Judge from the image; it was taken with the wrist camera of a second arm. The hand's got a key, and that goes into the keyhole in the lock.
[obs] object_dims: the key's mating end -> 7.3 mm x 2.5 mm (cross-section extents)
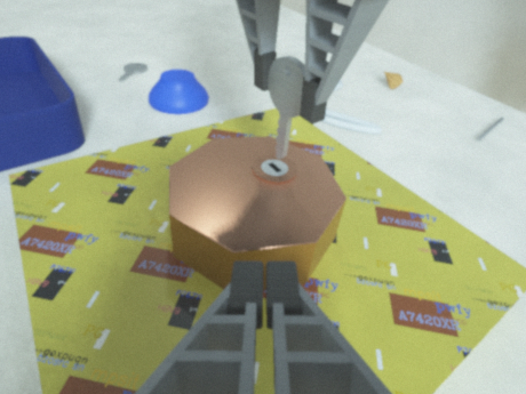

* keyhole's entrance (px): (274, 167)
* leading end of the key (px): (279, 157)
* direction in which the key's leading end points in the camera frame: [-0.08, 0.82, 0.57]
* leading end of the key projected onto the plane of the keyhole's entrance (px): (278, 165)
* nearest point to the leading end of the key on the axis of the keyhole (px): (275, 159)
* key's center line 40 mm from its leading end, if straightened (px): (289, 80)

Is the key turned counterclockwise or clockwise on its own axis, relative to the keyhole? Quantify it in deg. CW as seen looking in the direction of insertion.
Unclear from this view: probably between 12.0° clockwise and 19.0° counterclockwise. I'd look again from closer, or from another side.

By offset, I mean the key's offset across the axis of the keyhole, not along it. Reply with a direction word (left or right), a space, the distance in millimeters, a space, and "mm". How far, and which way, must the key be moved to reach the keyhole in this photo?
left 2 mm

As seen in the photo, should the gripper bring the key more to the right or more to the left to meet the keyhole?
It should bring it more to the left.

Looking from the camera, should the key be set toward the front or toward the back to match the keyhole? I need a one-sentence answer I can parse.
It should be set toward the front.

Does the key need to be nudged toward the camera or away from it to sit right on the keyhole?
Toward it
